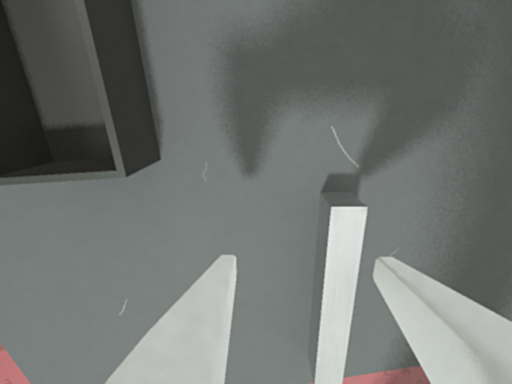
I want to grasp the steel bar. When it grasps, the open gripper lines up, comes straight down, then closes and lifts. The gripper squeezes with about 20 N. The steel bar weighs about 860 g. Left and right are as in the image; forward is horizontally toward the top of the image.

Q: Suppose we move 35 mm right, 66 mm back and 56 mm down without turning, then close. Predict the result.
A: It's held firmly, and lifts cleanly.

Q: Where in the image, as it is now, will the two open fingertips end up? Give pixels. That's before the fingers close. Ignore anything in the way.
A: [287, 295] and [374, 296]

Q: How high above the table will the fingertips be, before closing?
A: 14 mm

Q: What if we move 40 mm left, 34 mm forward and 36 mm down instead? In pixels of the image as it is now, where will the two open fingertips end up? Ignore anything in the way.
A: [172, 180] and [287, 181]

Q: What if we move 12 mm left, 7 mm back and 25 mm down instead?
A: [221, 250] and [334, 251]
